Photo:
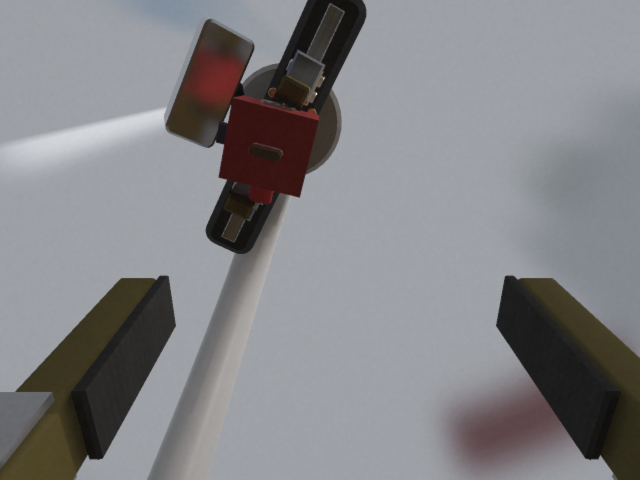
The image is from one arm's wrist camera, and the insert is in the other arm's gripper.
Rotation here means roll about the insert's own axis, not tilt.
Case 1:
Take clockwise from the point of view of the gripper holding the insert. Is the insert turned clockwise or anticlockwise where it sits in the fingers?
Clockwise
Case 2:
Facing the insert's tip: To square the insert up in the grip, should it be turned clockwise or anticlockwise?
Clockwise
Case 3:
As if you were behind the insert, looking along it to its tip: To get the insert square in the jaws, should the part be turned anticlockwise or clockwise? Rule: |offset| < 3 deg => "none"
Anticlockwise
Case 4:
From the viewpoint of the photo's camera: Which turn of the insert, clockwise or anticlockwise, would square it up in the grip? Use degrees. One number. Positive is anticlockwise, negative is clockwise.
-13
